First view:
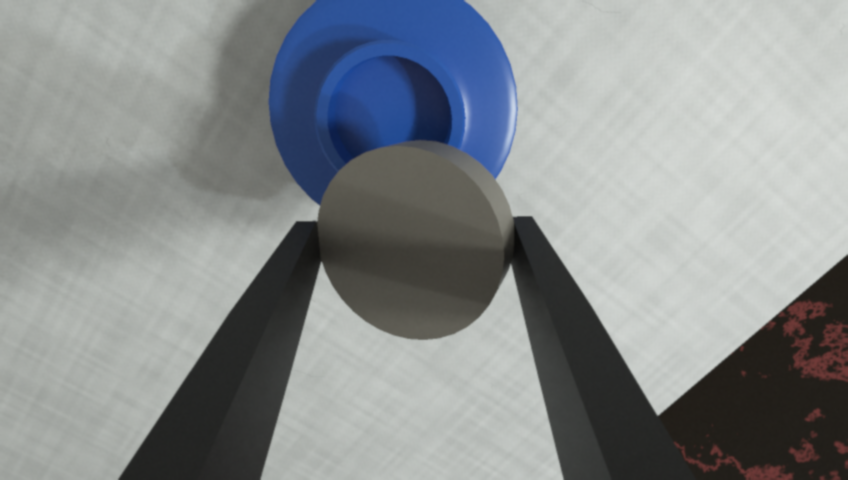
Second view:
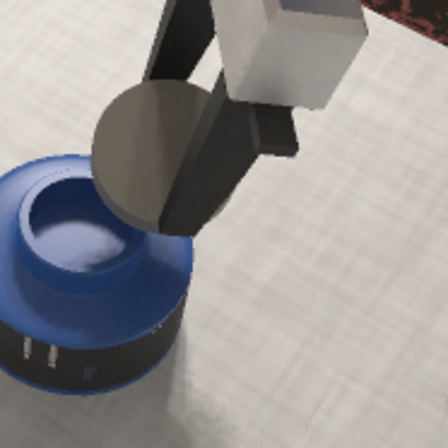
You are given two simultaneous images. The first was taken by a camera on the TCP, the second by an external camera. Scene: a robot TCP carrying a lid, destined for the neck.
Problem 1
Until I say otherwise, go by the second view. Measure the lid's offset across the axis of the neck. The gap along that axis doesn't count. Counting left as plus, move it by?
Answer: 29.5 mm
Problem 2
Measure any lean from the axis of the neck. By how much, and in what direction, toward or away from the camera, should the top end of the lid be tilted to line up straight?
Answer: 21° away from the camera
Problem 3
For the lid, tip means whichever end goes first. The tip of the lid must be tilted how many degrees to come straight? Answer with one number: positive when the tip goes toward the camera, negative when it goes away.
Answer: +21°
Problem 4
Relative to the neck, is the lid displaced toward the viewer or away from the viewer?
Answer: Away from the viewer
